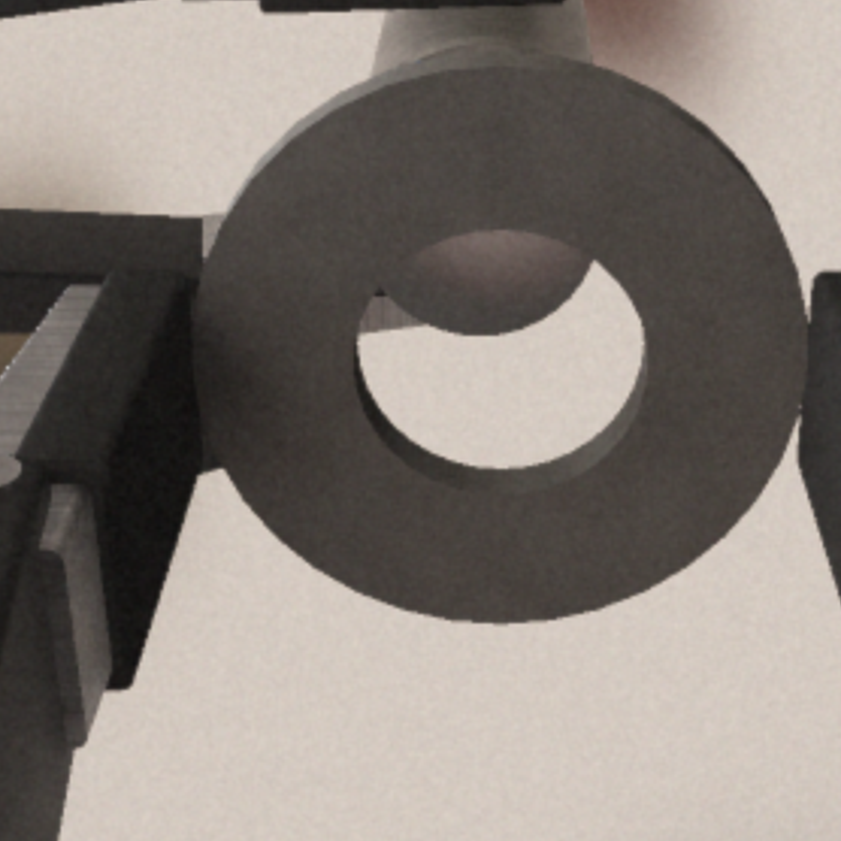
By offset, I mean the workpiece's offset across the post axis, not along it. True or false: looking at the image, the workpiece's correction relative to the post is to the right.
False

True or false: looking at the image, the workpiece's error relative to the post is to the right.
True

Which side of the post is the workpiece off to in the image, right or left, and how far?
Right, 2.0 mm

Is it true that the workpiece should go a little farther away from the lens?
No

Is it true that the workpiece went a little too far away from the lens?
Yes
